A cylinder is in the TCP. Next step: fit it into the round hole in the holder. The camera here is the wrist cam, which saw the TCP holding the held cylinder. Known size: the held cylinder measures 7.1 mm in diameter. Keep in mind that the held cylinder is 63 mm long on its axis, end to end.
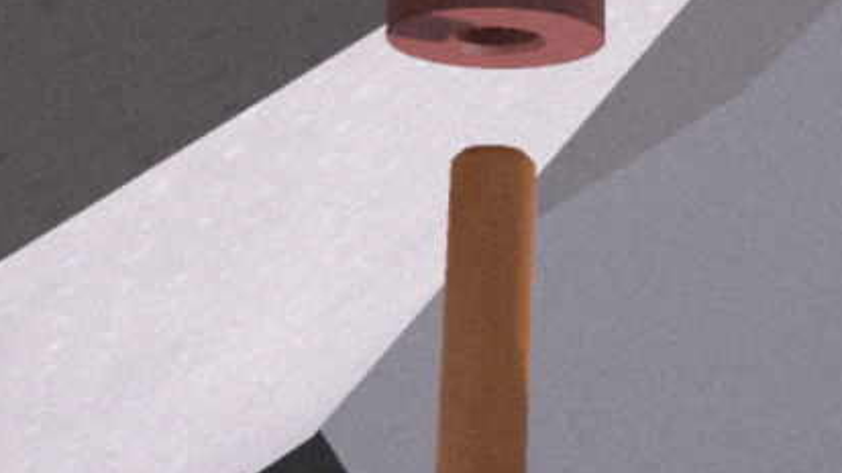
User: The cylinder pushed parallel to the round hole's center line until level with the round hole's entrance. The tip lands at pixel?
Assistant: [495, 41]

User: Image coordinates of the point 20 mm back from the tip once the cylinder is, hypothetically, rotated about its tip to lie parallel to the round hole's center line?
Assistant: [489, 399]

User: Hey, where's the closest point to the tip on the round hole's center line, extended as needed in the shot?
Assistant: [493, 150]

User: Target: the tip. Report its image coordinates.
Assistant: [493, 150]

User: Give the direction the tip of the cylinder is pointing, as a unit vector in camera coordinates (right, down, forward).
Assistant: [0.04, -0.96, 0.27]

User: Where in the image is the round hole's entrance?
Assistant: [495, 41]

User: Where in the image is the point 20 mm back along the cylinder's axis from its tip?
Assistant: [483, 399]

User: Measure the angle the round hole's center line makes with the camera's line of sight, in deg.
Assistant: 74°

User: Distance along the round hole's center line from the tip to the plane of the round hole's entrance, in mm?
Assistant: 9.5 mm
